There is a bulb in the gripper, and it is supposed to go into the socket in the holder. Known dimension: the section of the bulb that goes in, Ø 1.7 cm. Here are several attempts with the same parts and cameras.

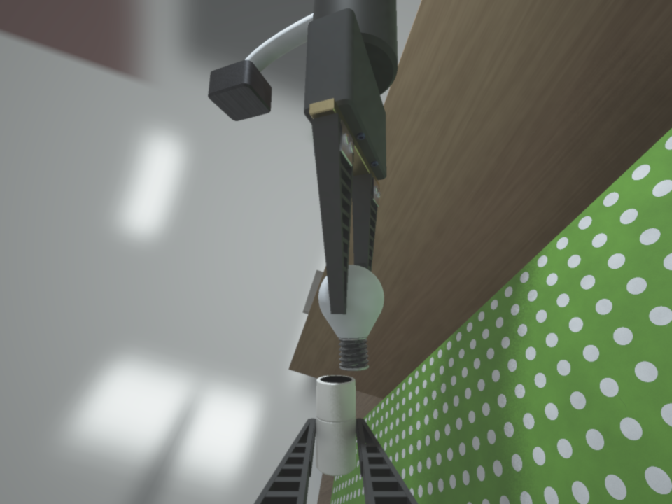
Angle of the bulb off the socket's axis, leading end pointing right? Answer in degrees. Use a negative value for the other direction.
2.1
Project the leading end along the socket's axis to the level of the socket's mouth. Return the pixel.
(354, 380)
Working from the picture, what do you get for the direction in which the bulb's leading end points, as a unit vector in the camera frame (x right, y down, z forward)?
[0.04, 0.98, -0.18]

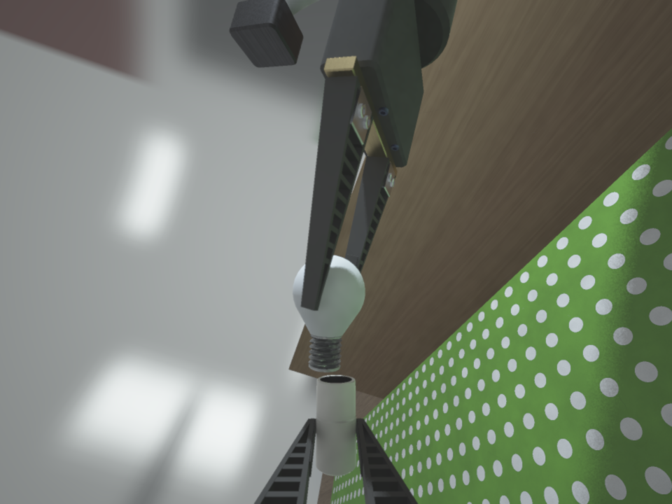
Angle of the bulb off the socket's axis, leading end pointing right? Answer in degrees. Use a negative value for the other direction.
-3.3
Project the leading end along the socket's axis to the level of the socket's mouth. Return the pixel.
(324, 387)
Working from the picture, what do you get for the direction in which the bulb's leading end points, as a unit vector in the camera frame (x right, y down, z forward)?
[-0.06, 0.99, -0.08]

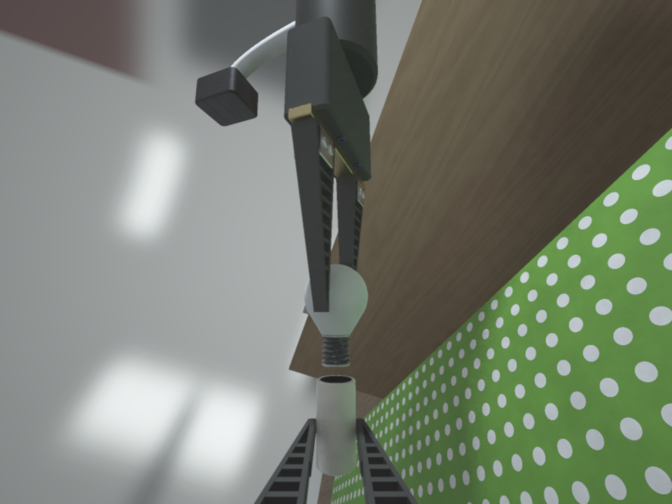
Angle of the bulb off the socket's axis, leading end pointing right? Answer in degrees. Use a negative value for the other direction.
0.0
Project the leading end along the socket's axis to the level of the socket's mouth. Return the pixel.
(336, 379)
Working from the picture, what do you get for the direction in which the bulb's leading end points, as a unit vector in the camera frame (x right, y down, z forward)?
[0.00, 0.98, -0.20]

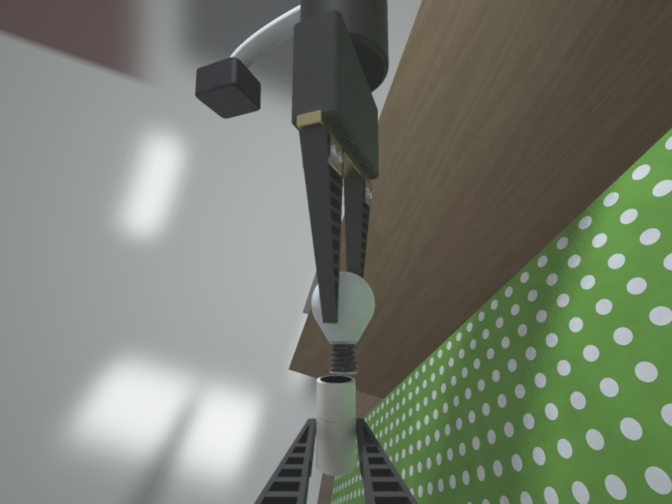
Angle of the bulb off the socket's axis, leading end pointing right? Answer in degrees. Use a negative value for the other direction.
0.3
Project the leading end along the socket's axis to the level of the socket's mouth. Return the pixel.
(343, 380)
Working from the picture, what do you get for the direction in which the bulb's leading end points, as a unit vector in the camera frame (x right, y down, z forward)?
[0.00, 0.96, -0.29]

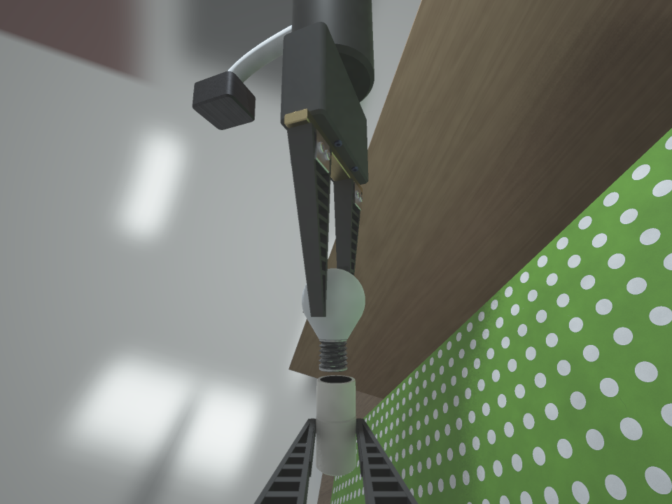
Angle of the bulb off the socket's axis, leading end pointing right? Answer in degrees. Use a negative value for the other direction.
0.0
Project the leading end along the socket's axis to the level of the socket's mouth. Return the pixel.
(333, 379)
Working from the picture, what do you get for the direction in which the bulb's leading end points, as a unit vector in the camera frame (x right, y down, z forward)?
[0.00, 0.98, -0.20]

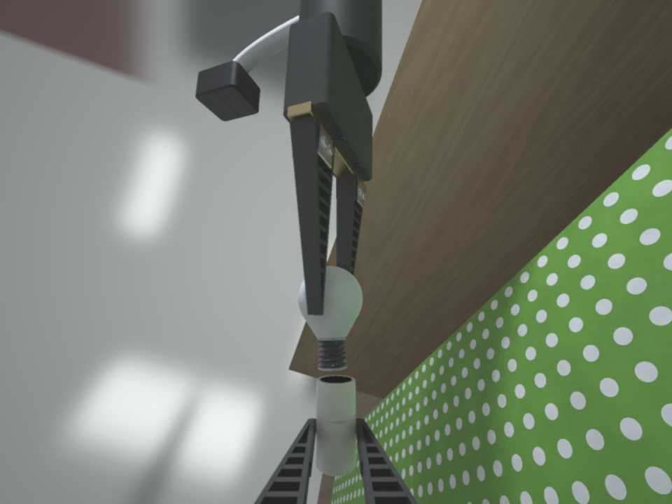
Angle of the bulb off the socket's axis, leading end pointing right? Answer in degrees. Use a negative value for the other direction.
2.2
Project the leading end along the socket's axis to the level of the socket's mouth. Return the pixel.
(332, 380)
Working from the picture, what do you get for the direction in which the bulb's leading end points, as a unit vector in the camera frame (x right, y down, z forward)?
[0.04, 0.98, -0.21]

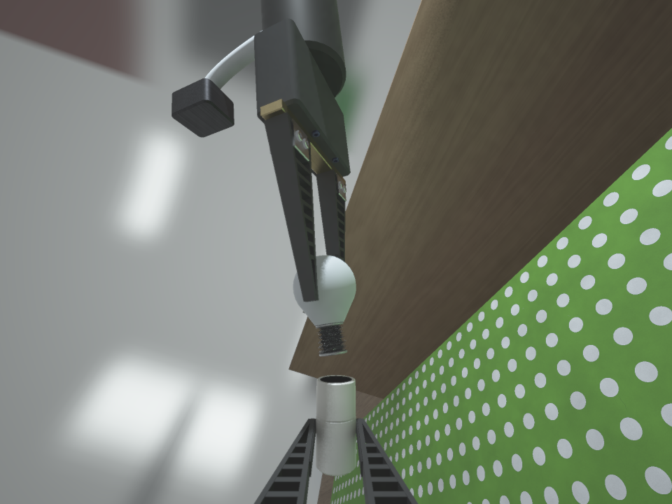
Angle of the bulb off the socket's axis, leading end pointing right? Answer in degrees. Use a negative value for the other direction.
8.1
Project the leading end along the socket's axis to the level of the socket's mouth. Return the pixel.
(333, 380)
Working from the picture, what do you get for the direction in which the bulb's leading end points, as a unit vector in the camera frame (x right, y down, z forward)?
[0.14, 0.95, -0.26]

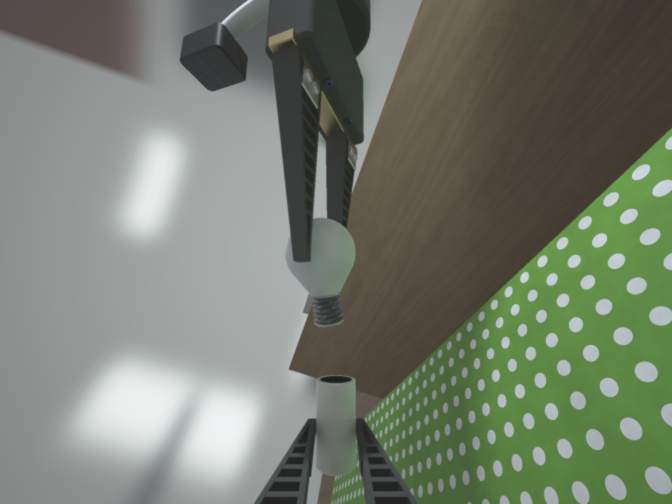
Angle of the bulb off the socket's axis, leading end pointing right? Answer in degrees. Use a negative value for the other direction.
7.2
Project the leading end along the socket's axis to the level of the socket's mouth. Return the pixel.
(329, 383)
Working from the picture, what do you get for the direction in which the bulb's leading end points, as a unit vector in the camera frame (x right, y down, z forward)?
[0.12, 0.99, 0.09]
